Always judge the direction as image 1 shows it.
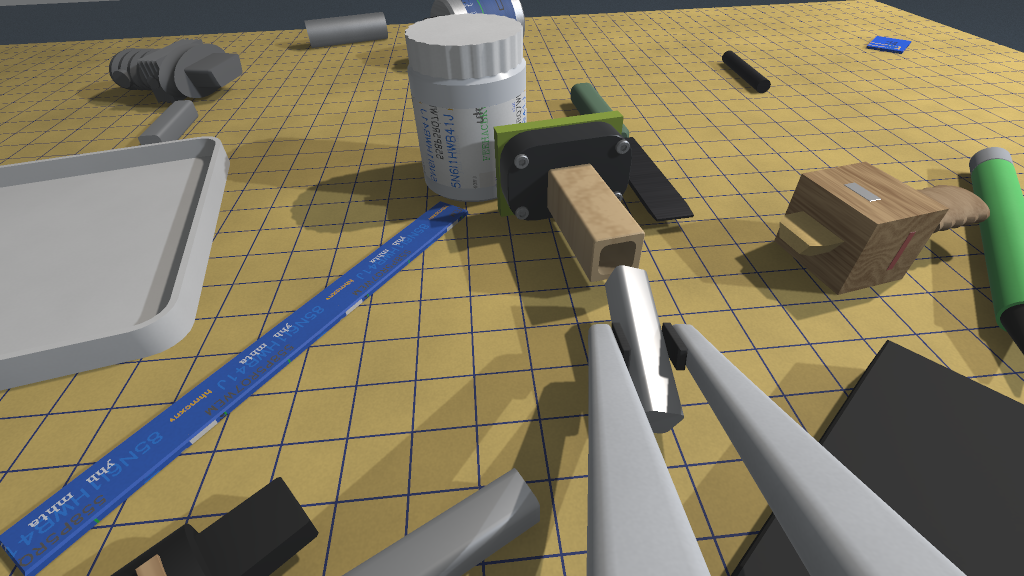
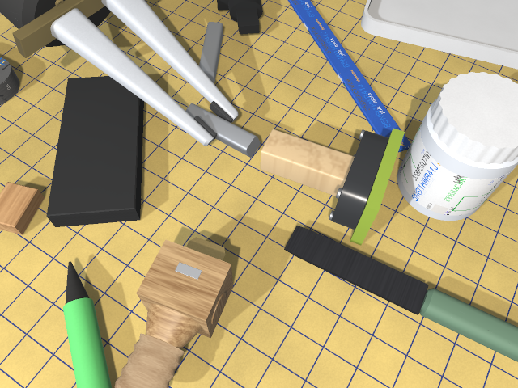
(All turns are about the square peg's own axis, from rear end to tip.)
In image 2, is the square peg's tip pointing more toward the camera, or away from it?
Toward
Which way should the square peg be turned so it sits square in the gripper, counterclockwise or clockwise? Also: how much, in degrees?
Counterclockwise, 18 degrees
